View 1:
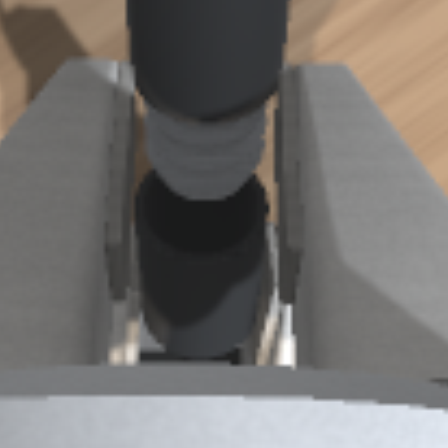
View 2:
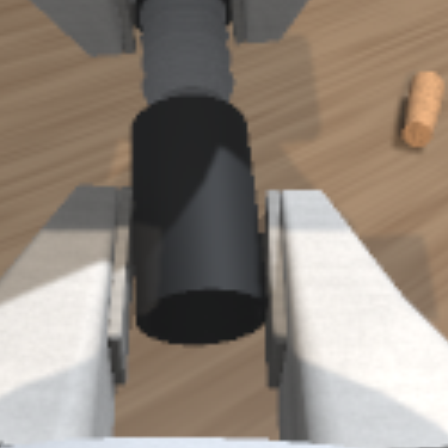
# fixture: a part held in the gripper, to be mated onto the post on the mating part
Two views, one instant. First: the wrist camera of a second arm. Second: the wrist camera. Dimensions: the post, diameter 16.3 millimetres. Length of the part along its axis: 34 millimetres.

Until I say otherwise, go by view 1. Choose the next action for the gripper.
Move the part 3.0 mm to the far side. Then slide it straight on.
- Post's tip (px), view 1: (204, 163)
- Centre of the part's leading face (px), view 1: (201, 204)
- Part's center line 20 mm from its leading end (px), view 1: (200, 268)
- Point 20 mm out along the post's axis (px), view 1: (203, 232)
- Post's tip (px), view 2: (189, 109)
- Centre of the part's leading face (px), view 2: (188, 129)
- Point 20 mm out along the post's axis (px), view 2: (197, 208)
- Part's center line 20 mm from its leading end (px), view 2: (196, 234)
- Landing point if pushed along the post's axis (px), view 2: (186, 99)
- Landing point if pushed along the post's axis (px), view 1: (201, 180)

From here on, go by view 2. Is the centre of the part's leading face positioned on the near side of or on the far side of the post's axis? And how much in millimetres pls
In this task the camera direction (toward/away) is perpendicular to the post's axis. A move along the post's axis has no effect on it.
3.0 mm to the near side

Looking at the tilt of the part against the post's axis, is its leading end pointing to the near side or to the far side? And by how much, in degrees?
0°

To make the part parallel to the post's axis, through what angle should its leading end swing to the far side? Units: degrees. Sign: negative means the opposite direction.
0
